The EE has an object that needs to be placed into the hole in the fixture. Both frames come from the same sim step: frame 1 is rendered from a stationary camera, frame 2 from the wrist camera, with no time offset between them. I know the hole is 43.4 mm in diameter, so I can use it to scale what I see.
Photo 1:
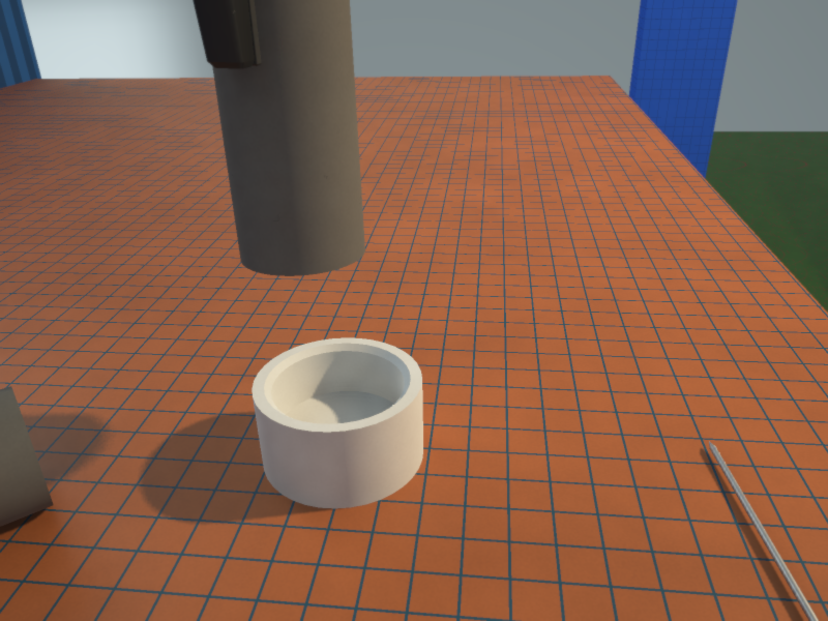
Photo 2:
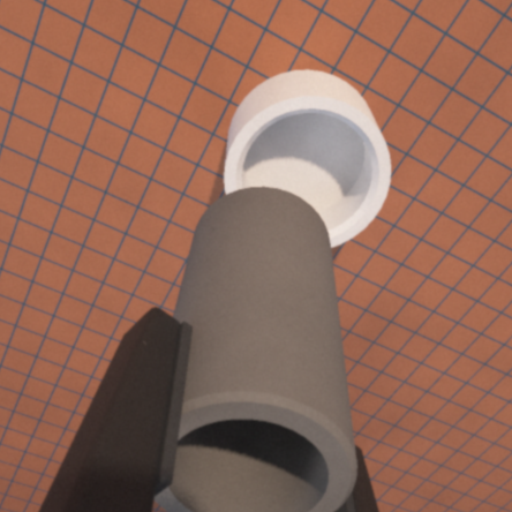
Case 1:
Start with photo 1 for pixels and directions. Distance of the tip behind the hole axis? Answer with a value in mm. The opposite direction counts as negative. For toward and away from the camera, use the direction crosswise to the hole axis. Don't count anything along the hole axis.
14.4
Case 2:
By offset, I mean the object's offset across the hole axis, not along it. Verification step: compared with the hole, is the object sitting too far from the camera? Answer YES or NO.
YES
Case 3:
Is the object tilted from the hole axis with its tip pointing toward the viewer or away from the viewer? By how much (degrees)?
Toward, 3°
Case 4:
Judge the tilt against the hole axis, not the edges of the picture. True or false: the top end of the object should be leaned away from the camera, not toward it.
False
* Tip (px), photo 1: (303, 252)
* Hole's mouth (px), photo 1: (337, 379)
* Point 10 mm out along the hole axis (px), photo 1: (335, 353)
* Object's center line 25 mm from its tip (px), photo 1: (295, 174)
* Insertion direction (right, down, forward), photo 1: [0.02, 0.89, 0.46]
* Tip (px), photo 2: (261, 250)
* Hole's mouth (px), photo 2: (307, 180)
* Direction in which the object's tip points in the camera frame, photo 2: [0.04, -0.58, 0.82]
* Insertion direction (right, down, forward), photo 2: [0.00, -0.58, 0.81]
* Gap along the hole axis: 39.3 mm
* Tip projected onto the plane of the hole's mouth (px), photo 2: (260, 190)
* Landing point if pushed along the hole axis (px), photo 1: (314, 359)
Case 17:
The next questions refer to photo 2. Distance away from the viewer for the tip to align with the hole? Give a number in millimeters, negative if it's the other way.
-2.1
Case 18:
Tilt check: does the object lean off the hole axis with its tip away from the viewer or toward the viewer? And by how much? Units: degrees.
Away, 1°
